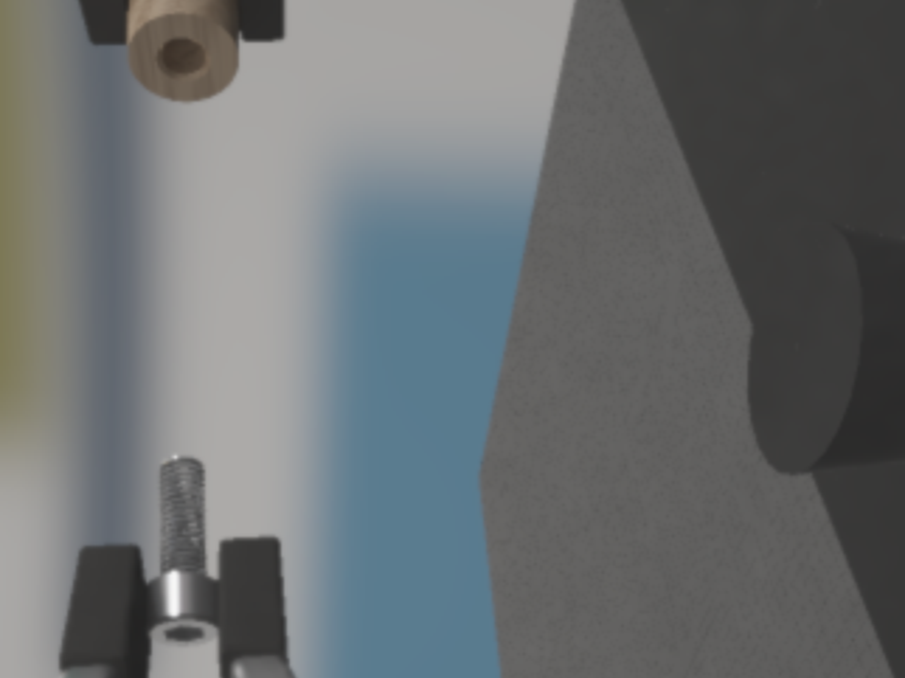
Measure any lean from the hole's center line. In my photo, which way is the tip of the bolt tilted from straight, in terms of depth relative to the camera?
Away from the camera
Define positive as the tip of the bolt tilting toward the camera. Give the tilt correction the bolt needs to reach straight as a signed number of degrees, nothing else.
4.7
